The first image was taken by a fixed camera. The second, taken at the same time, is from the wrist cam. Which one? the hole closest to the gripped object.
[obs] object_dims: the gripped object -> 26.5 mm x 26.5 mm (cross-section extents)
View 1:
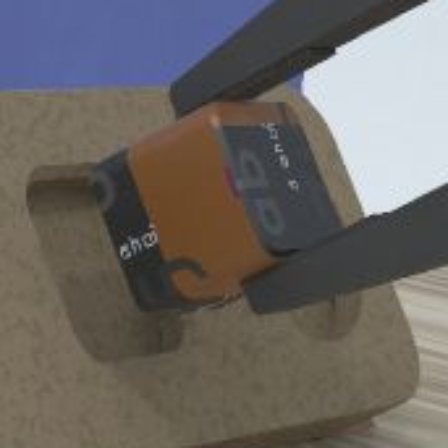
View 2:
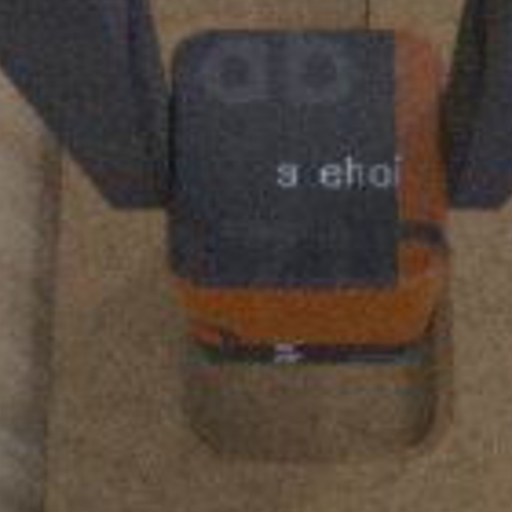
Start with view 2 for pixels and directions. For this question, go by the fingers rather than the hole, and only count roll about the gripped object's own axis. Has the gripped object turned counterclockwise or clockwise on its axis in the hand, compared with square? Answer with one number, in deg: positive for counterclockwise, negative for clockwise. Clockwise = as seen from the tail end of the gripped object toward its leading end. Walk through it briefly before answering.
Across its leading end, its midline runs from [200, 256] to [413, 256]
Square in the fingers, that would run from [200, 256] to [413, 256]
So it's rolled about 0°
Answer: 0

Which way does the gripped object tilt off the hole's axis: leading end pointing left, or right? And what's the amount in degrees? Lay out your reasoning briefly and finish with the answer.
Leading end at [307, 256]
20 mm back along its center line: [306, 180]
If it were straight, that would be at [307, 175]
The difference has a component of 0.3 px left
At about 10.03 px/mm, that's 0.3 / 10.03 = 0.0 mm
Its tail end leans asin(0.0 / 20) = 0° that way
Answer: 0 degrees

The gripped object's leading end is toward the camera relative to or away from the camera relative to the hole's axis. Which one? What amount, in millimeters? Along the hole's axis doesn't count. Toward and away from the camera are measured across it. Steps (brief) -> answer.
View 2: leading end at [307, 256], hole at [311, 327]
View 1: leading end at [154, 238], hole at [113, 262]
Let g be the gap along the axis, d the offset away from view 2's camera, and s the offset to the right in view 2
s ≈ -0.6 mm
In view 2 it looks 8.1 mm out along the axis: 0.34 g + 0.94 d + 0.01 s = 8.1
In view 1 it looks 7.6 mm out along the axis: 0.84 g - 0.54 d + 0.12 s = 7.6
Solving: g = 11.9 mm, d = 4.3 mm
Answer: 4.3 mm away

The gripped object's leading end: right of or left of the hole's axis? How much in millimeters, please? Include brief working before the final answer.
Leading end at [307, 256], hole at [311, 327]
Gap along the axis ≈ 11.9 mm
Pushed straight in, it lands at [307, 294]
Its miss has a component of 4.4 px left
Scale that way ≈ 7.94 px/mm
Offset = 4.4 / 7.94 = 0.6 mm
Answer: 0.6 mm left
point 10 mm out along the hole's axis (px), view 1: [159, 239]
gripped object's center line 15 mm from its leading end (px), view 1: [226, 202]
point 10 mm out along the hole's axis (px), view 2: [311, 297]
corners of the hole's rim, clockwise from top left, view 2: [186, 208], [436, 208], [442, 451], [180, 451]
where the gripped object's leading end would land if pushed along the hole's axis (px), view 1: [99, 267]
